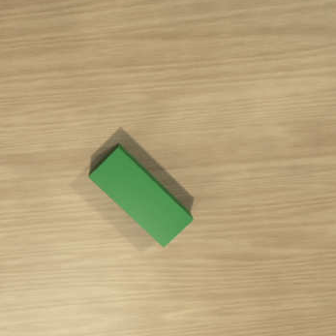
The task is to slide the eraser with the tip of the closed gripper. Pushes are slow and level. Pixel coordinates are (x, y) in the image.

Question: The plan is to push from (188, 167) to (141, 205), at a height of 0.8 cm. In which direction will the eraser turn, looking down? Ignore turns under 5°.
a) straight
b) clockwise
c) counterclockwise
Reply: b
